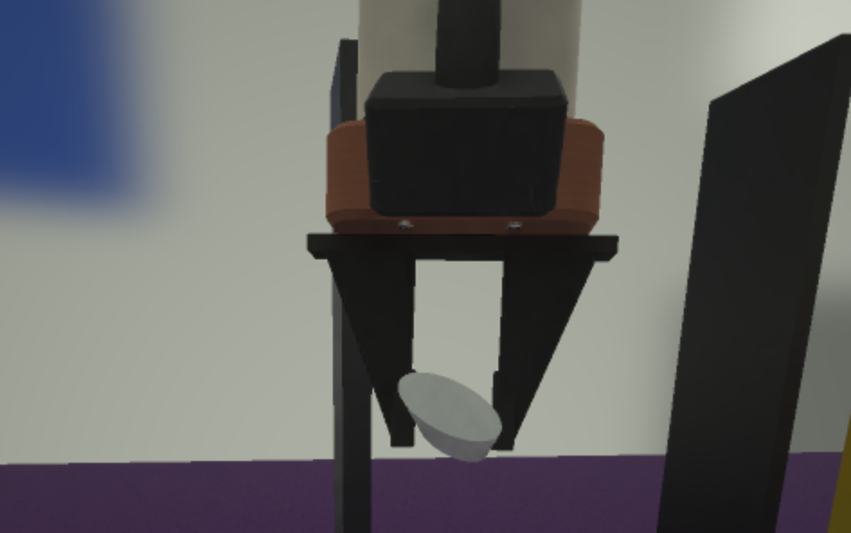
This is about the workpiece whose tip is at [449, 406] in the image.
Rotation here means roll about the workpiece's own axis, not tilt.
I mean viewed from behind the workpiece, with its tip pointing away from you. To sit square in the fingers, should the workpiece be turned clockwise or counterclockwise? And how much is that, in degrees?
Clockwise, 26 deg
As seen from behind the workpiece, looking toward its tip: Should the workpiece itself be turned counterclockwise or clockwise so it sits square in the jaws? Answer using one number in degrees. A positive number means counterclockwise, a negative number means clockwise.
-26
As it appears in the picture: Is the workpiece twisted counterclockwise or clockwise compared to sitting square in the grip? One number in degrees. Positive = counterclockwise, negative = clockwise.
-26
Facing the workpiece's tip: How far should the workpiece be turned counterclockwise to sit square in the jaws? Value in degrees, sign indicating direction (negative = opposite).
+26
